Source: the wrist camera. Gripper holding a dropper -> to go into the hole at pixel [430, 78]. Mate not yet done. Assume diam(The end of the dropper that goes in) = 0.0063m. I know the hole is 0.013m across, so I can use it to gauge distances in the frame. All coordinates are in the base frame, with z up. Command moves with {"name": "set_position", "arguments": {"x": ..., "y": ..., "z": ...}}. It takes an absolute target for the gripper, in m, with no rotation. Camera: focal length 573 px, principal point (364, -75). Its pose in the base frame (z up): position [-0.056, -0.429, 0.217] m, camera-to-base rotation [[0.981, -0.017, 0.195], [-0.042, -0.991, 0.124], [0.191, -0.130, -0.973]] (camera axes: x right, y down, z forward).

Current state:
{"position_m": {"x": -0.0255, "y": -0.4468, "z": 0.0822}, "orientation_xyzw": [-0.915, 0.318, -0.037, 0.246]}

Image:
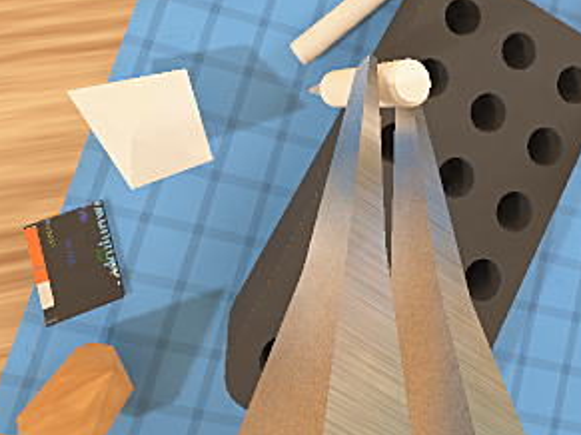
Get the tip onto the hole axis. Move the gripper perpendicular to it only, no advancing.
{"name": "set_position", "arguments": {"x": 0.0145, "y": -0.4456, "z": 0.0822}}
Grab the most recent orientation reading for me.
[-0.915, 0.318, -0.037, 0.246]
